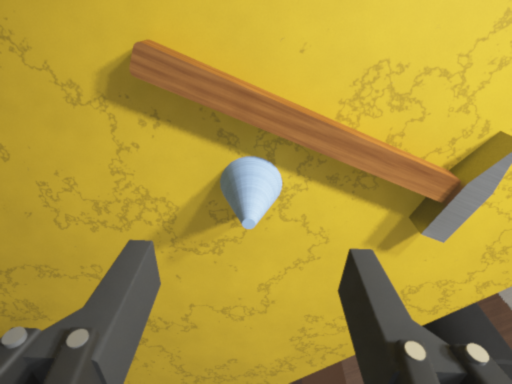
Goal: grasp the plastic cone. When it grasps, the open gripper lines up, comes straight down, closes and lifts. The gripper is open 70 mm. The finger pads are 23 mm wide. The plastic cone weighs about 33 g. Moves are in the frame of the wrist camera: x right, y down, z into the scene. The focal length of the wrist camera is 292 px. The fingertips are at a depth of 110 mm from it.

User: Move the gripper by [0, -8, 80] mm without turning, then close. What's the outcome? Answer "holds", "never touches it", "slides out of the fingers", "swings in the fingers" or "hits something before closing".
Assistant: holds

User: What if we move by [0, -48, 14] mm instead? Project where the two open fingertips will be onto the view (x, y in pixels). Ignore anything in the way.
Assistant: [168, 142] and [332, 149]

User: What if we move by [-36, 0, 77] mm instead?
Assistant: [141, 234] and [250, 238]

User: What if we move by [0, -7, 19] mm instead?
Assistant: [170, 238] and [329, 244]

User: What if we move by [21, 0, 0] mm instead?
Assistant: [214, 263] and [399, 271]

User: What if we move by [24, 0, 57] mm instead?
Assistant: [232, 239] and [355, 244]

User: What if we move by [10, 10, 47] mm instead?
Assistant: [205, 260] and [334, 265]

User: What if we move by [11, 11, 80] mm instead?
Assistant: [215, 250] and [322, 254]

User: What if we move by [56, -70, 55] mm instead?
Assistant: [289, 116] and [412, 121]
